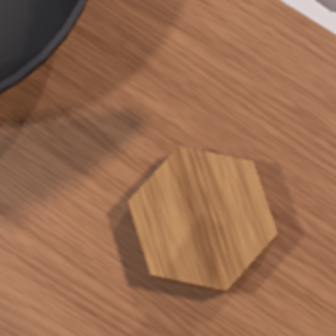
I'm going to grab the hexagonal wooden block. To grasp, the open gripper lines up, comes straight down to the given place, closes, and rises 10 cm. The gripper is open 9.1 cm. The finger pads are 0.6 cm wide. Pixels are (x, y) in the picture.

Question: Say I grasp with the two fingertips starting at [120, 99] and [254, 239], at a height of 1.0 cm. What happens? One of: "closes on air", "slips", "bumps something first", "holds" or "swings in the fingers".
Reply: bumps something first
